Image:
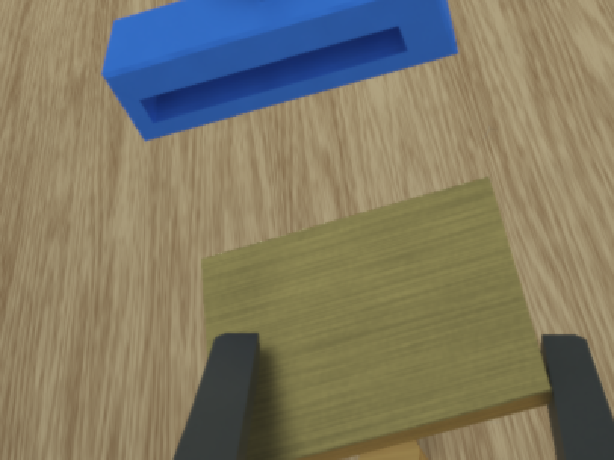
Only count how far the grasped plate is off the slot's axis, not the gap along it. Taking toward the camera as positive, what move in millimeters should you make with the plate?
8.1 mm

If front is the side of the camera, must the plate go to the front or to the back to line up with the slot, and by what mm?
To the front, 8.1 mm.

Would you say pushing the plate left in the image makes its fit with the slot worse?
No

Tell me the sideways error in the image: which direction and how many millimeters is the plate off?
Right, 12.6 mm

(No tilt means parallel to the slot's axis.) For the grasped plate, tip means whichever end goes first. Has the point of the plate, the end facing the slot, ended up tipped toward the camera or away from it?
Toward the camera

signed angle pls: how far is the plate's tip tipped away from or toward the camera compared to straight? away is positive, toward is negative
-11.7°

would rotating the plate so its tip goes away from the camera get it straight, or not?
yes

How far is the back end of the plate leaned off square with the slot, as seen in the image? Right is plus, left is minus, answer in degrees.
6.5°

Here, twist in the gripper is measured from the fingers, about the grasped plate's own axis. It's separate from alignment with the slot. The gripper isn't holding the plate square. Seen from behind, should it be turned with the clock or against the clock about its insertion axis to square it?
It should be turned with the clock.
